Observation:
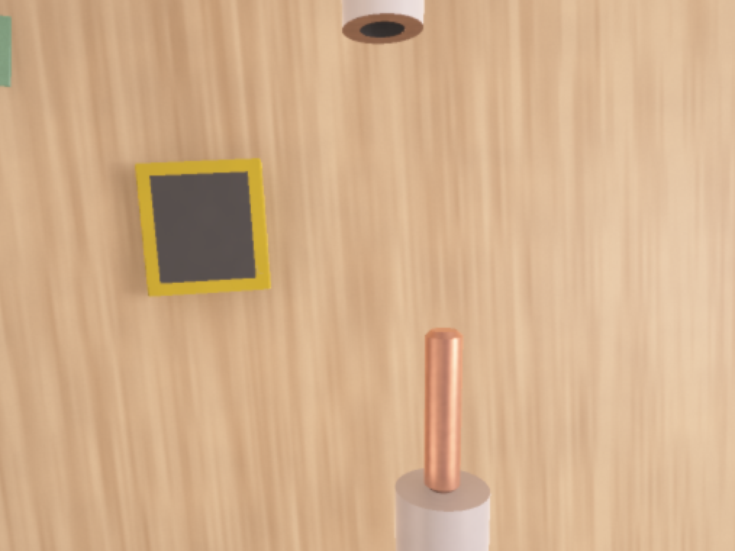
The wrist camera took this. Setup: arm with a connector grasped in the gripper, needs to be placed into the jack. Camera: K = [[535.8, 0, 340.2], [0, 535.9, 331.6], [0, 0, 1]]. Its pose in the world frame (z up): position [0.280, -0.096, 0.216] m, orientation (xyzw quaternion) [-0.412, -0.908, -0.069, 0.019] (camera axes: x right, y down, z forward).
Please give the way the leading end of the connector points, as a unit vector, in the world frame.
[-0.73, -0.68, 0.07]

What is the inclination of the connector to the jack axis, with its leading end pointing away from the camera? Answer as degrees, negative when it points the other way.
0

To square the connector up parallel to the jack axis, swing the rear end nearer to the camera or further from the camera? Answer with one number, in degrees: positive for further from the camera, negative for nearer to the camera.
0

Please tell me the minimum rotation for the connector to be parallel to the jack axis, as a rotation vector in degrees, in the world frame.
[0, 0, -1]

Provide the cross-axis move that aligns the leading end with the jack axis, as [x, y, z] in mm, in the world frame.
[4.5, -4.9, 0.2]

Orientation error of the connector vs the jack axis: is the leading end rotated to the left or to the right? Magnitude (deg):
1° left

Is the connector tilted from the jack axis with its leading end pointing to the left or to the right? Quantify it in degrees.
1° left

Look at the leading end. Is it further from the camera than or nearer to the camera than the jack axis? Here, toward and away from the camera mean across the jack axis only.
Further

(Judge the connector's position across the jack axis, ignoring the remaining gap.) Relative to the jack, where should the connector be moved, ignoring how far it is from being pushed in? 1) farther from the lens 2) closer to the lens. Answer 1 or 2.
2
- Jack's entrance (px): (382, 29)
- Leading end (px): (443, 329)
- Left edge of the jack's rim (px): (359, 30)
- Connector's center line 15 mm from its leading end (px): (442, 462)
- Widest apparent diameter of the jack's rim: 46 px
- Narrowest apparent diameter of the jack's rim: 17 px
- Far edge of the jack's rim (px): (383, 37)
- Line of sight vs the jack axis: 71°
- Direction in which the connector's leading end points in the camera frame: [-0.02, -0.98, -0.18]
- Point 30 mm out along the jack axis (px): (381, 340)
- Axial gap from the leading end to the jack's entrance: 0.0291 m
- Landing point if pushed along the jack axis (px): (451, 31)
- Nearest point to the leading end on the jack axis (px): (381, 332)
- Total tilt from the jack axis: 1°
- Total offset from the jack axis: 0.0067 m
